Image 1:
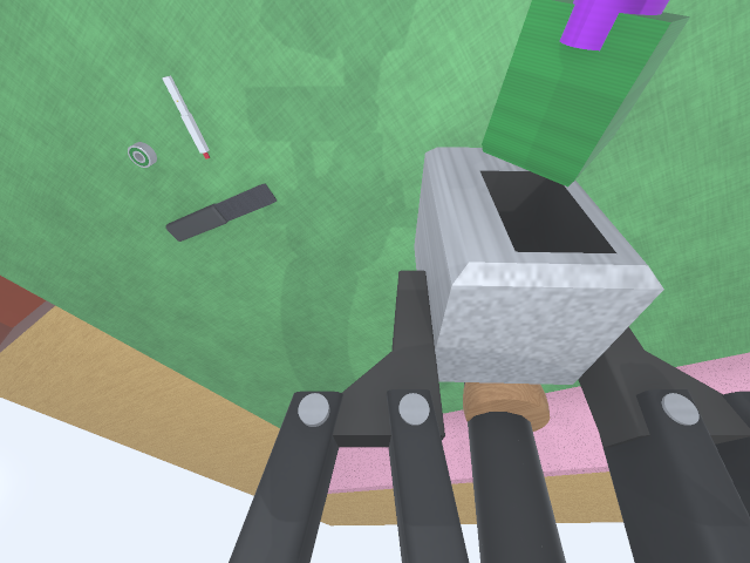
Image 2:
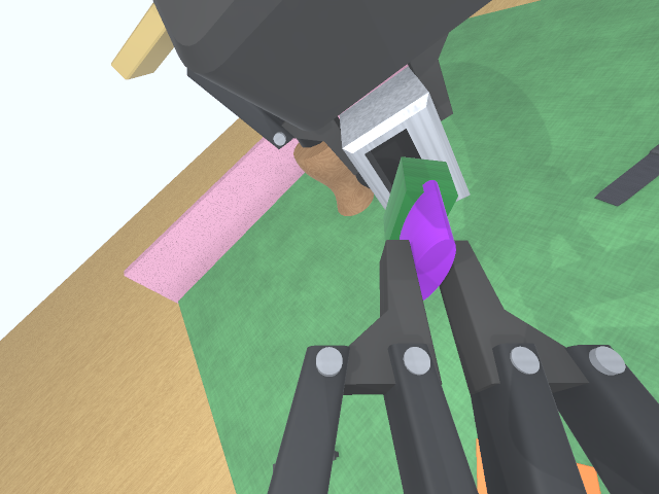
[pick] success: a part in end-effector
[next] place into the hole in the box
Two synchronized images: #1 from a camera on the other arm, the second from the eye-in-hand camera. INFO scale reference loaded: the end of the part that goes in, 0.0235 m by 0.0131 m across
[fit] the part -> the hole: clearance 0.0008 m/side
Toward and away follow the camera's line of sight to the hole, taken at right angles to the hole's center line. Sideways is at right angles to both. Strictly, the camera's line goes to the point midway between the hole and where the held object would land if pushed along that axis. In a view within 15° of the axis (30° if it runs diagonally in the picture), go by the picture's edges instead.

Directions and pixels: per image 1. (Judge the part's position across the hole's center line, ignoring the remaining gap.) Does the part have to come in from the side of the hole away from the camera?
Yes
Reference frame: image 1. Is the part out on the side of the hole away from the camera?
Yes
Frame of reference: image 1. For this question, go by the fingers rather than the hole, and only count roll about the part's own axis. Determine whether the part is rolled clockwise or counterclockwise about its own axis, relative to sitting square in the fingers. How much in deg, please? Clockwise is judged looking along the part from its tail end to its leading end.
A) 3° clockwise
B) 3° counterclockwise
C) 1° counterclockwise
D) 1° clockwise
A
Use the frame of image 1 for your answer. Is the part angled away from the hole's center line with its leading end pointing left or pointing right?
left
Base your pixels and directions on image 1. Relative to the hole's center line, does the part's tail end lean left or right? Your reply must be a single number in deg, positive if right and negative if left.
+6
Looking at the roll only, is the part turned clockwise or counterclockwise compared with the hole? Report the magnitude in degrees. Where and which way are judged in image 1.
39° clockwise
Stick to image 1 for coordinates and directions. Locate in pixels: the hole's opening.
(537, 205)
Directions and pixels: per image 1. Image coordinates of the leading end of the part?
(549, 147)
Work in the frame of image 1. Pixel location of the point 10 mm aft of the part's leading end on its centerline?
(587, 73)
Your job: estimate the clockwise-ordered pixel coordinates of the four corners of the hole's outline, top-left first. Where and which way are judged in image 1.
(479, 170), (553, 171), (617, 253), (515, 251)
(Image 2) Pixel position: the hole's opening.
(401, 170)
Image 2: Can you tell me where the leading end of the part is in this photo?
(411, 189)
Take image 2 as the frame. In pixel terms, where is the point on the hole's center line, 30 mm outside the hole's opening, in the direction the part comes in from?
(422, 230)
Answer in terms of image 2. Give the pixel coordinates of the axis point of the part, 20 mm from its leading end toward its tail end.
(419, 234)
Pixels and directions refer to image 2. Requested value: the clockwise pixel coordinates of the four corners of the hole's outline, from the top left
(364, 154), (406, 128), (435, 186), (397, 205)
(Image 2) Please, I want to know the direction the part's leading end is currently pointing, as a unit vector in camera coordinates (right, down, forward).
[0.08, -0.75, 0.66]
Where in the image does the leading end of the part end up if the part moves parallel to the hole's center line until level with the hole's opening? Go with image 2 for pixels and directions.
(405, 175)
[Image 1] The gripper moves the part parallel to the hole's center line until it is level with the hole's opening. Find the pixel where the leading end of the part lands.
(529, 198)
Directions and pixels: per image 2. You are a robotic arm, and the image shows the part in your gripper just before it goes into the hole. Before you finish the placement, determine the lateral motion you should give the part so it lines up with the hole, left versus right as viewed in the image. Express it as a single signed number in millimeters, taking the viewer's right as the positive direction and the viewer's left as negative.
-0.9 mm
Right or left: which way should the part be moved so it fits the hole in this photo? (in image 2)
left
